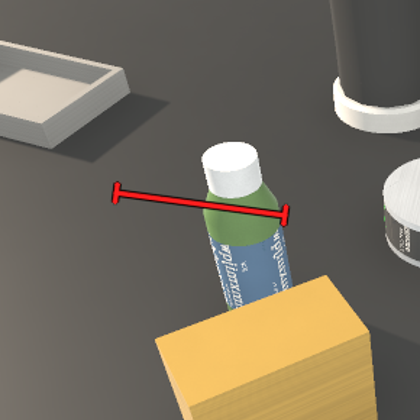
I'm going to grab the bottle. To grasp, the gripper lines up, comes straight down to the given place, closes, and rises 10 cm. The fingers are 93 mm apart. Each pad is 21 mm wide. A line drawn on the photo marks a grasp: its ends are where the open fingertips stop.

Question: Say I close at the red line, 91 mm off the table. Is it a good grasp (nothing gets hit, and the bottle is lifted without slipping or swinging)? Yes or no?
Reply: No
